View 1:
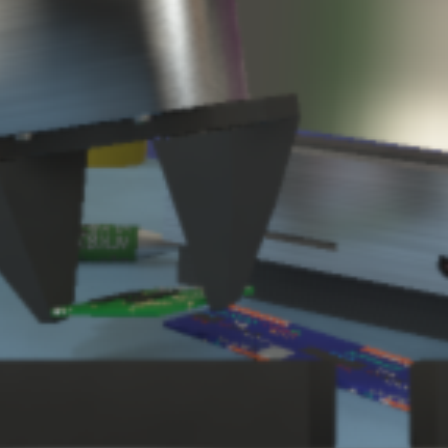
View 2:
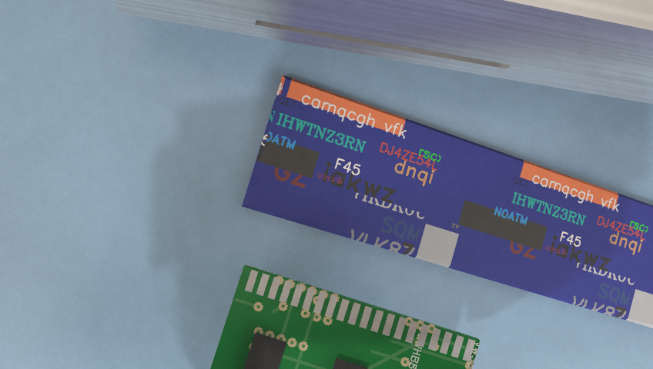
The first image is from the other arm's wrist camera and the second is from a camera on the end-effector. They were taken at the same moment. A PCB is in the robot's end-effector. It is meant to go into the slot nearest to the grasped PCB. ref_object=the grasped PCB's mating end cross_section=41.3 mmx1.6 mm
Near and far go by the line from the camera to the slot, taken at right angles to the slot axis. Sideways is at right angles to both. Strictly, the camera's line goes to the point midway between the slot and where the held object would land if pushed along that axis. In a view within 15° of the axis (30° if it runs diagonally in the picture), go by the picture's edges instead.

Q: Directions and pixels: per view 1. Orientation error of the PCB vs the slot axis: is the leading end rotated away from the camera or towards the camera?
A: towards
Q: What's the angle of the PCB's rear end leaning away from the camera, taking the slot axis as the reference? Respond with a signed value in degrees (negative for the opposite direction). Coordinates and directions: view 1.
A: 10
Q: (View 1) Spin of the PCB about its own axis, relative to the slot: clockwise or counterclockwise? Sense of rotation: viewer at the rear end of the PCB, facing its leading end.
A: counterclockwise
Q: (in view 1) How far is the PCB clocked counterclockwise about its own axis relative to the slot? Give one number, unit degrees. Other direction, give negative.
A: 13
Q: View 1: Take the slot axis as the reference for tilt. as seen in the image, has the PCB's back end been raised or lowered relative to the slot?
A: it's been raised.
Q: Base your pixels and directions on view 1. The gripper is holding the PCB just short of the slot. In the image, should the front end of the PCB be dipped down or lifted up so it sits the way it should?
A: up
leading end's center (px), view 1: (198, 290)
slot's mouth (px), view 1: (275, 236)
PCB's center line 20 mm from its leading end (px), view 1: (138, 304)
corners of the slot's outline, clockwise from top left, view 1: (217, 221), (337, 243), (336, 251), (216, 229)
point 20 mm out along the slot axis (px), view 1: (238, 248)
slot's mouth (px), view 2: (389, 46)
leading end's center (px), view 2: (361, 301)
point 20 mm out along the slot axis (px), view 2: (375, 172)
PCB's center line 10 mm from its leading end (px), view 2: (343, 359)
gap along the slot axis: 41.6 mm
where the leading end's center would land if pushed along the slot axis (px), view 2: (387, 57)
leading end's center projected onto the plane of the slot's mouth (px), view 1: (279, 260)
